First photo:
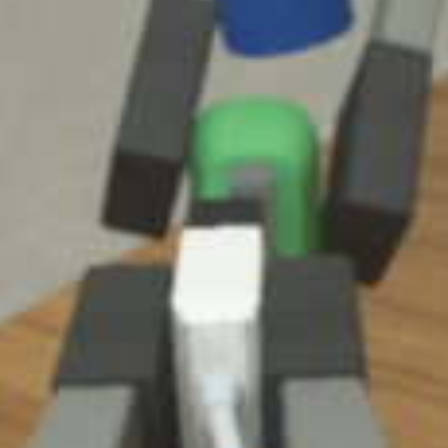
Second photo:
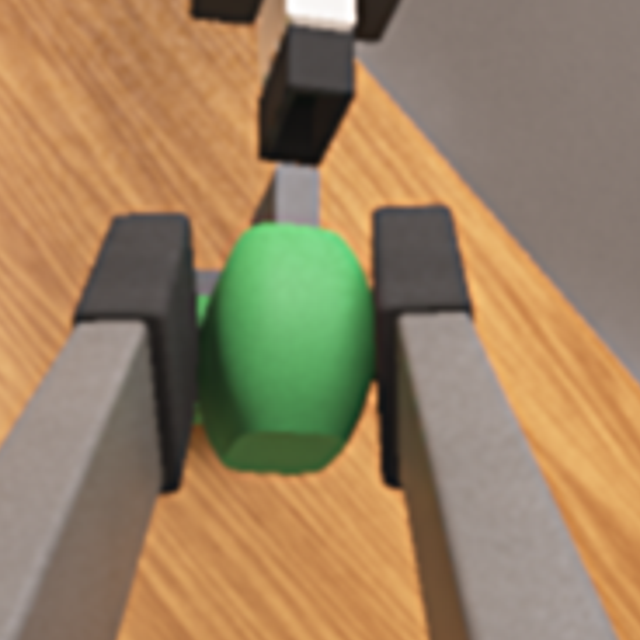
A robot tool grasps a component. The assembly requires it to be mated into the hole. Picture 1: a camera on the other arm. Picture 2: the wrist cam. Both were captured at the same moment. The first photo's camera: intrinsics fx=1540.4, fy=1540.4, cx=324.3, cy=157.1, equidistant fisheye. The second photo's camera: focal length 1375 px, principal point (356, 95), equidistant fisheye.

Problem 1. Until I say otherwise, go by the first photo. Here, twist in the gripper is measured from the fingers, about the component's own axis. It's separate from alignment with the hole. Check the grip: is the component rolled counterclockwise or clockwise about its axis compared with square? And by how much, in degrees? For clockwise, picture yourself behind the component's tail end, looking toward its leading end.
16° clockwise

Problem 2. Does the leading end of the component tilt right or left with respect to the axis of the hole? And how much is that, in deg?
0°

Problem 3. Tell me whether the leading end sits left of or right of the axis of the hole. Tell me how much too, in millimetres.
3.0 mm right

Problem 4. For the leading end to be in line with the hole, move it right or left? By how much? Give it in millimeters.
3.0 mm left

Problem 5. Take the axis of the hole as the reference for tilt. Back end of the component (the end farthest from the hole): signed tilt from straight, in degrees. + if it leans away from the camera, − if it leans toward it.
2°

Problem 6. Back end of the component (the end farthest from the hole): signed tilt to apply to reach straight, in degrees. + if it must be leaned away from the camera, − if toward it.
-2°

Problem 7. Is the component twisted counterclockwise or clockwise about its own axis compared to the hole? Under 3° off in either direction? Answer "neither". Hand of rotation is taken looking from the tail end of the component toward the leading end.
neither

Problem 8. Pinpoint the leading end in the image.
(253, 238)

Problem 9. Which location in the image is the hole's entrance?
(228, 270)

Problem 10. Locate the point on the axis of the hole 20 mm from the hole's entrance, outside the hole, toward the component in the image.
(232, 218)

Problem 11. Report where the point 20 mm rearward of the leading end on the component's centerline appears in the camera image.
(255, 196)

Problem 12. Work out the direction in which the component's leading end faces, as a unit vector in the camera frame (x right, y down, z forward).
[0.03, 0.27, -0.96]

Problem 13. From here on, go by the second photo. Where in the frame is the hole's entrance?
(305, 129)

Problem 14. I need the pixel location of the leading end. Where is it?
(283, 193)

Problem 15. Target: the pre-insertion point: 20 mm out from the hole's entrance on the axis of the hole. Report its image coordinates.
(306, 260)

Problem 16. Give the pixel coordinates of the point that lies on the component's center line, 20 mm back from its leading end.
(283, 334)

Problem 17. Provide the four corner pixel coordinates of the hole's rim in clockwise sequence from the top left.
(295, 92), (345, 98), (313, 164), (267, 159)

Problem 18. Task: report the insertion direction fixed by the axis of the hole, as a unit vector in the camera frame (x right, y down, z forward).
[-0.03, -0.84, 0.55]

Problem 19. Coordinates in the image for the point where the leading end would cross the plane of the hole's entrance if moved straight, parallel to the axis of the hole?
(283, 126)

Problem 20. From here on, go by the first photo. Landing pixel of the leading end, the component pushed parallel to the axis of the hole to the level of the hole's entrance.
(252, 266)

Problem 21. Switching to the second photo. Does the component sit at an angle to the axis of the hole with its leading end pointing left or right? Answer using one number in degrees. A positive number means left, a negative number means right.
-1
